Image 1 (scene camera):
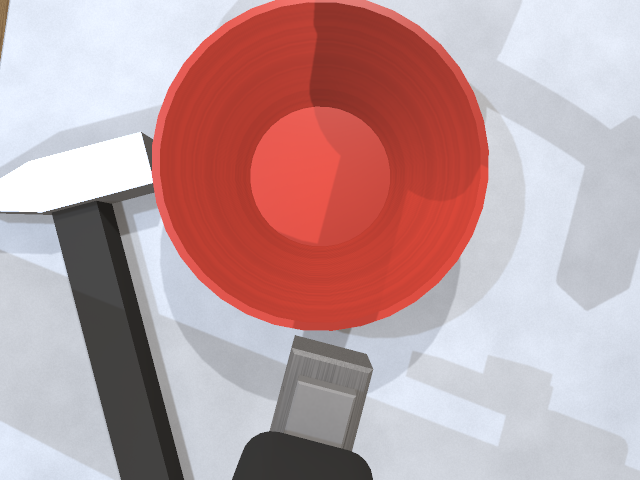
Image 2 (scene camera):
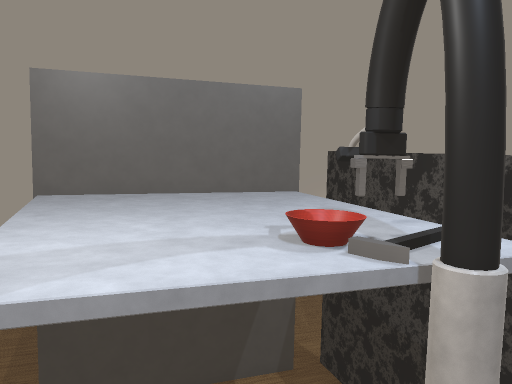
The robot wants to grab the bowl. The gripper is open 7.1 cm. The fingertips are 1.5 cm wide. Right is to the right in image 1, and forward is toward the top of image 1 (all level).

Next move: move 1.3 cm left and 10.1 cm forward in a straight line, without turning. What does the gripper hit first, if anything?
Nothing
